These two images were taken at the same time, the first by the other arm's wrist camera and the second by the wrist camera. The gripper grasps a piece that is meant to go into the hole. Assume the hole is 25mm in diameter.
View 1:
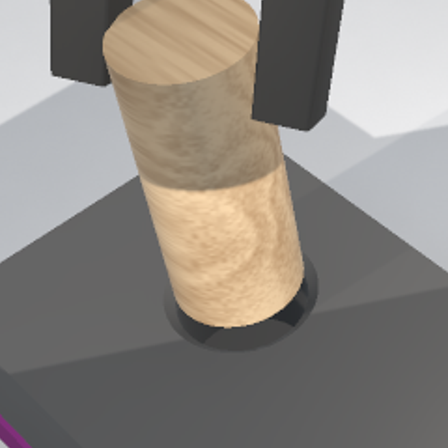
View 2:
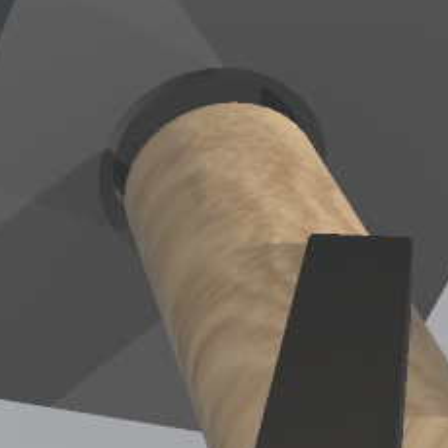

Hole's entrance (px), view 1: (241, 290)
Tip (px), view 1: (238, 275)
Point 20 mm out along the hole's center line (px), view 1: (229, 218)
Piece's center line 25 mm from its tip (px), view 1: (216, 180)
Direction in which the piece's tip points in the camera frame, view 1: [0.04, 0.74, 0.67]
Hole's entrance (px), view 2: (217, 174)
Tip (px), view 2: (224, 190)
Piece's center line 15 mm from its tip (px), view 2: (257, 256)
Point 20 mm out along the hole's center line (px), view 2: (259, 253)
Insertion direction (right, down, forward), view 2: [-0.42, -0.49, 0.77]
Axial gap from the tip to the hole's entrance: 0.0042 m
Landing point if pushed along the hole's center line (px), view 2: (216, 175)
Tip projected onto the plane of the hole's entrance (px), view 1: (241, 290)
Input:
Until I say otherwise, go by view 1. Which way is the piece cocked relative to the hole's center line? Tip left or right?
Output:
Right
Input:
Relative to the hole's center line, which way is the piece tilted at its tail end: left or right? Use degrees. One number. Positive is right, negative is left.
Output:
-3
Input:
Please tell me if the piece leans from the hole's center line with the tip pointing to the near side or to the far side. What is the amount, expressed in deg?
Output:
2 deg to the near side
